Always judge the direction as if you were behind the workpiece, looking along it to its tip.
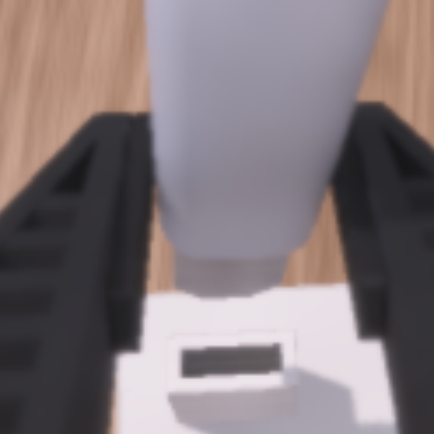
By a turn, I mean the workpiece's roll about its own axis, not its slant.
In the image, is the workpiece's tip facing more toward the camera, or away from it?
away
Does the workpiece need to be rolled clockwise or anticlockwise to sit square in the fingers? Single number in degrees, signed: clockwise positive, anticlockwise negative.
0.0
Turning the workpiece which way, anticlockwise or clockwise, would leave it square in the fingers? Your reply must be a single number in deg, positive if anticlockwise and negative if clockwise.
0.0
